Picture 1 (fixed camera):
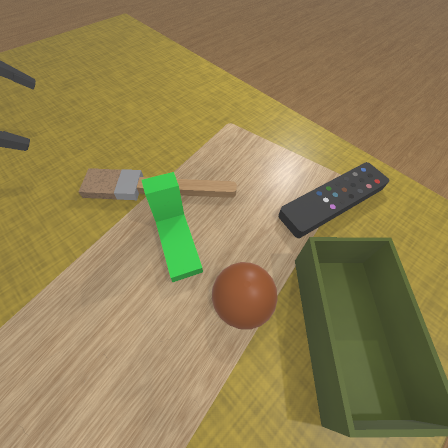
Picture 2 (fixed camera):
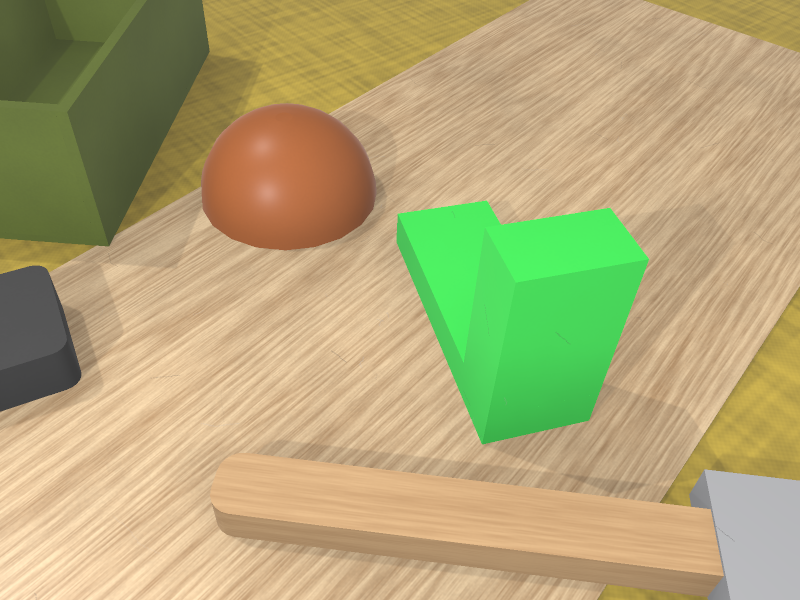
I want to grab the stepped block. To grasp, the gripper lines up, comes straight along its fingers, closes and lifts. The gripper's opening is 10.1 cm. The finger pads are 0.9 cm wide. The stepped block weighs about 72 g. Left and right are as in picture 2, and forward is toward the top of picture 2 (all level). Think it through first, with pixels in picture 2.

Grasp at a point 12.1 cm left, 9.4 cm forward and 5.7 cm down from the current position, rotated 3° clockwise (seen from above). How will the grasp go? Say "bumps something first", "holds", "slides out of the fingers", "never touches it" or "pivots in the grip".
Open fingertips: (543, 205) and (683, 470)
Their height above the table: 3.3 cm
Way in: clear.
The fingers overlap it by 0.2 cm from their tips.
They meet a corner or a slope.
That's too steep for friction to hold.
Answer: slides out of the fingers
